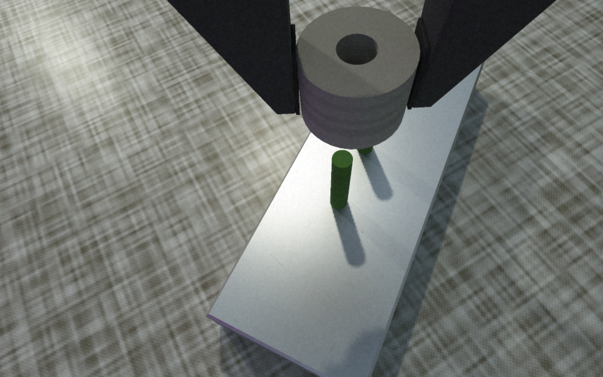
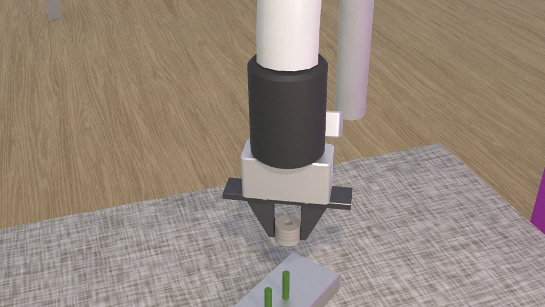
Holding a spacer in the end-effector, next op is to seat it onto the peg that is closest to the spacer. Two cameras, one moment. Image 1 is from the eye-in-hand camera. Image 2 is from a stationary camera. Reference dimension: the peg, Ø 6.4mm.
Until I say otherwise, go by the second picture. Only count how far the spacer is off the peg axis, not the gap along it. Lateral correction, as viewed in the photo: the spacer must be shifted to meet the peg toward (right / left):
Left
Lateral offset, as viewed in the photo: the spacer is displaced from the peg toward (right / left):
Right
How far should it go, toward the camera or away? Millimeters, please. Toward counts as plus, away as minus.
+7 mm
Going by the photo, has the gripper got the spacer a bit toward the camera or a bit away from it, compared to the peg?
A bit away from the camera, 7 mm.
